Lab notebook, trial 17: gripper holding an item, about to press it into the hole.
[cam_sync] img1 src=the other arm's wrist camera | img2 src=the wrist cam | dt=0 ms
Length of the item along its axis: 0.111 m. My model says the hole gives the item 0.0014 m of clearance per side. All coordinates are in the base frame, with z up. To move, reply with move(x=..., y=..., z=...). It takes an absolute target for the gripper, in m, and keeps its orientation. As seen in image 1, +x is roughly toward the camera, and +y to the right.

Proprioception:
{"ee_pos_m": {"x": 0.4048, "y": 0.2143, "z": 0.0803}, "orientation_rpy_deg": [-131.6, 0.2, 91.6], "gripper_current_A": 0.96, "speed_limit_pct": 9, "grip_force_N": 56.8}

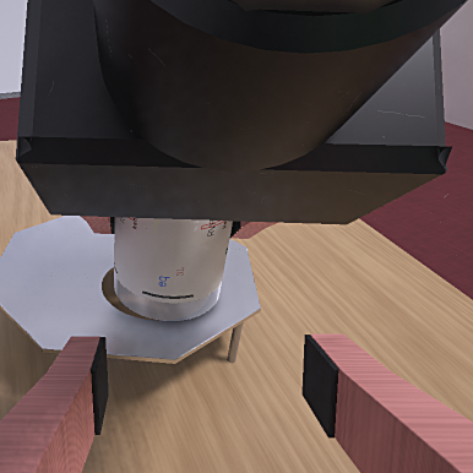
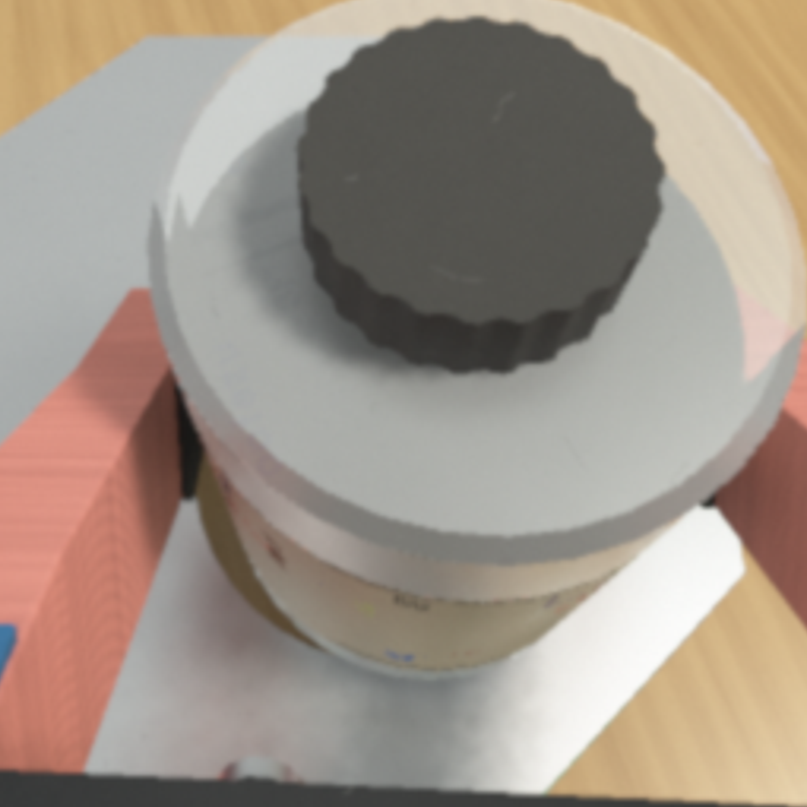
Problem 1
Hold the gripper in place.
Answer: move(x=0.4048, y=0.2143, z=0.0803)
